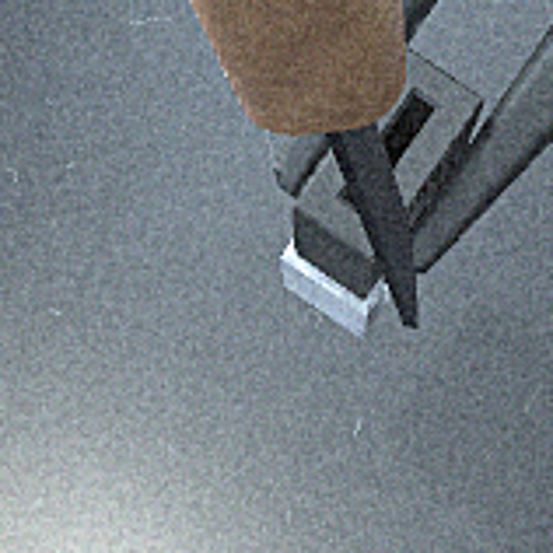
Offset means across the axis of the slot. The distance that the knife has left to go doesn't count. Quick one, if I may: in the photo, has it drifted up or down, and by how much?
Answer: Down, 17.6 mm
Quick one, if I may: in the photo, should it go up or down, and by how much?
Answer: Up, 17.6 mm
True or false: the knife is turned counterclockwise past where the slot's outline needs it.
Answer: True
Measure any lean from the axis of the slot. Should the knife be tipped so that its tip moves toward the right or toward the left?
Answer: Its tip should move toward the left.
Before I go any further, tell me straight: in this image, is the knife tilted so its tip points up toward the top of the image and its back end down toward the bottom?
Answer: No
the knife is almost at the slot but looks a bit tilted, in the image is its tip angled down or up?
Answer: its tip is angled down.
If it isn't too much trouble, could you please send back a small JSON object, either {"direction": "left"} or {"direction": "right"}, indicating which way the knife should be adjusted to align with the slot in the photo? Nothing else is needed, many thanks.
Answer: {"direction": "left"}
